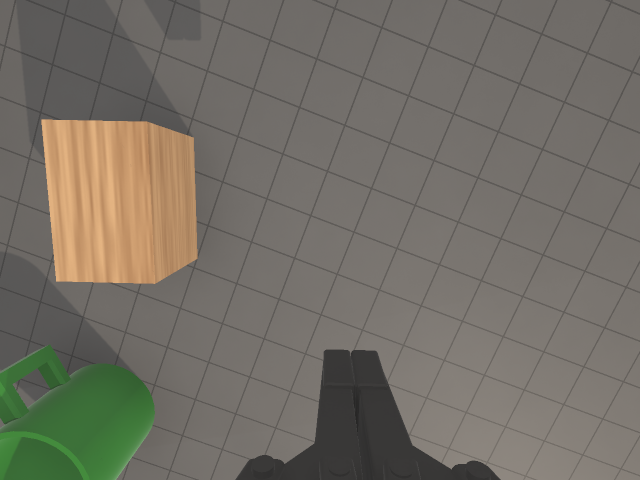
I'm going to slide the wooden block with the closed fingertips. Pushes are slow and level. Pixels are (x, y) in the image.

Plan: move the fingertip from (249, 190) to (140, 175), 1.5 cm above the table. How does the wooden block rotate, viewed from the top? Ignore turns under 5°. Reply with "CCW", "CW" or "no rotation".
CCW
